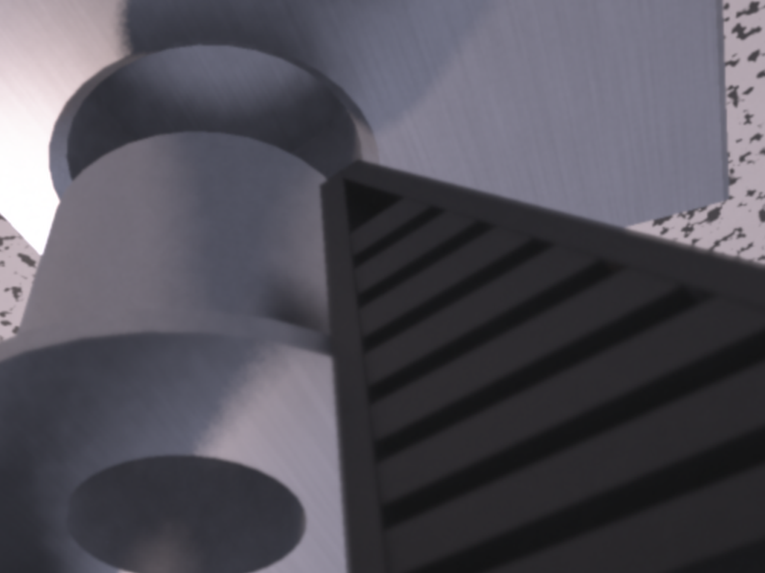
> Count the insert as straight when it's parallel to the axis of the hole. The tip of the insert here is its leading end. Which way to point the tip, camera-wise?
Toward the camera.
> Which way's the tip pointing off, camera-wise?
Away from the camera.
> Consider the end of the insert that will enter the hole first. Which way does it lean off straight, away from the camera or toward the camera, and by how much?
Away from the camera, 6°
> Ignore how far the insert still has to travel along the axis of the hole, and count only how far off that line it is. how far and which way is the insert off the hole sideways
0.6 mm left
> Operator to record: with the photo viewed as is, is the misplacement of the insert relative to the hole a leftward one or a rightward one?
Leftward
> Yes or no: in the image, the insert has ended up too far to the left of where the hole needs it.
Yes
